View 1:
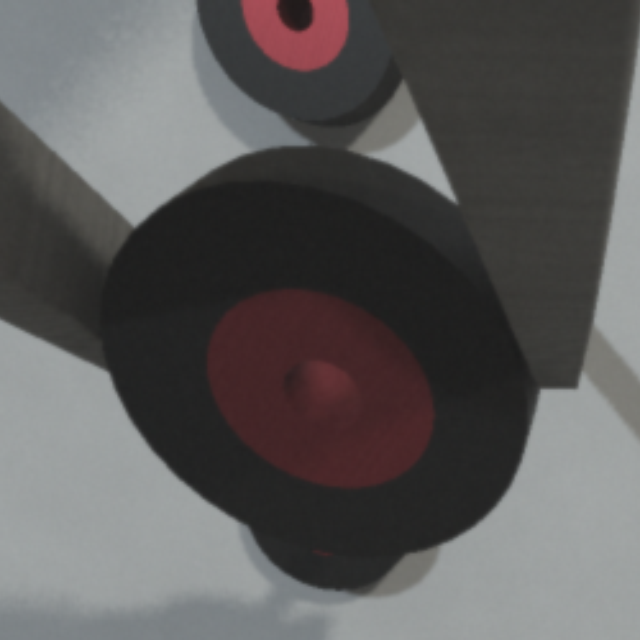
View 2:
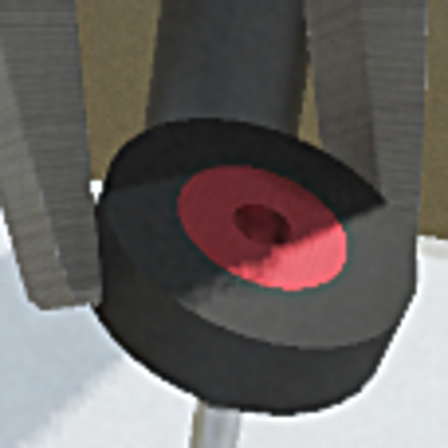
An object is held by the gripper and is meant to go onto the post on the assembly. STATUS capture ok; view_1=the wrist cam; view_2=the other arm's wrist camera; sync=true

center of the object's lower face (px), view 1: [357, 343]
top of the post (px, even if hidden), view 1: [398, 343]
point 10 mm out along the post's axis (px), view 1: [374, 351]
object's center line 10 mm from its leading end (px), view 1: [332, 381]
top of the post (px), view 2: [220, 398]
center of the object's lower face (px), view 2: [232, 295]
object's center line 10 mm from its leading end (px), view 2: [254, 243]
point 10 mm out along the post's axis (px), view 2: [231, 334]
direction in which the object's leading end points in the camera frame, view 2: [-0.28, 0.79, 0.54]
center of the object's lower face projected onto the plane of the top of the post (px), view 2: [216, 393]
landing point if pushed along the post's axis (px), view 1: [397, 333]
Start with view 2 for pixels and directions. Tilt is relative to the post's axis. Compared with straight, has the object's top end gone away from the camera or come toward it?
Toward
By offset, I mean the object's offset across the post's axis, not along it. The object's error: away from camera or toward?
Away from the camera.
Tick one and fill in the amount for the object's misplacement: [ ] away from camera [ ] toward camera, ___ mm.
Away from camera, 1 mm
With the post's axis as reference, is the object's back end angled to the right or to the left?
right
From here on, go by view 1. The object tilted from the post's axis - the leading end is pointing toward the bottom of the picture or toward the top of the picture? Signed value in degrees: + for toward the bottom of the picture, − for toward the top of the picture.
-19
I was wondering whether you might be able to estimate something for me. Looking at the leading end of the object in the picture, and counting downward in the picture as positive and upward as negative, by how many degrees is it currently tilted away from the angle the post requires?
-19°
